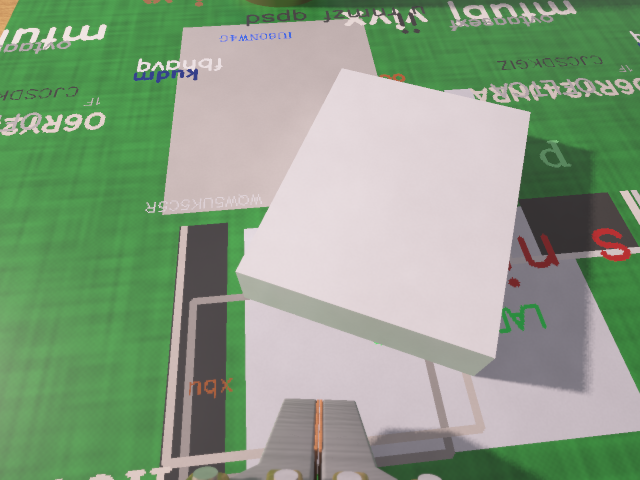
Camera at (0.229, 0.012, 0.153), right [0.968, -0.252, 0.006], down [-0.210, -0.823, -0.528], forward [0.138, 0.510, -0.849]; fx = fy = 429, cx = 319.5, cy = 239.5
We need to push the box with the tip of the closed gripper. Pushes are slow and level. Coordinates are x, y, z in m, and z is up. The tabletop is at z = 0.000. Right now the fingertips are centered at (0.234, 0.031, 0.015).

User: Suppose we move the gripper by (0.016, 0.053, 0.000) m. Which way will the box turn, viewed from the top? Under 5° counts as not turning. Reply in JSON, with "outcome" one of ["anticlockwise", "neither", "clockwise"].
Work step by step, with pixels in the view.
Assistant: The push goes from (318, 428) to (325, 265).
In the view, it goes mostly up.
The center of mass is at (397, 198). Projected to the push's height, it's at (399, 192).
The push's line passes left of the center of mass.
Pushing up, left of the center of mass, turns it clockwise.
Answer: {"outcome": "clockwise"}
